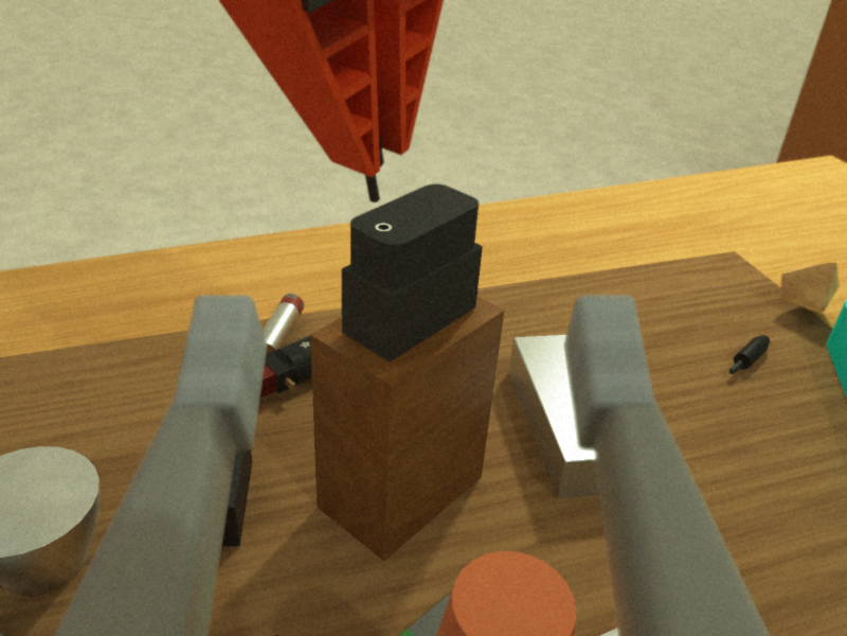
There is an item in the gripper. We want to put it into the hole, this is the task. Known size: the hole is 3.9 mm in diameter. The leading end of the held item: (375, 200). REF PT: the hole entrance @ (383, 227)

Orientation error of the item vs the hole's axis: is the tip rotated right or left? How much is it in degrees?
10° right
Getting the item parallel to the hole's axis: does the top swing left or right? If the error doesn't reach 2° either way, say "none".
right
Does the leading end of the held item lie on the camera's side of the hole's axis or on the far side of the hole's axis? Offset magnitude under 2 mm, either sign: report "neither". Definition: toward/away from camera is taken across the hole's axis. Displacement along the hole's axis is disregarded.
camera's side
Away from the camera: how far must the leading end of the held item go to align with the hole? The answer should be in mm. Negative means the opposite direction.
+3.6
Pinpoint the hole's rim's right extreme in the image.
(389, 227)
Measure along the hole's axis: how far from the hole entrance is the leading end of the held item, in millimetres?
11.9 mm
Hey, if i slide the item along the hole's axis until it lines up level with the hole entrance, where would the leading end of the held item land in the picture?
(374, 232)
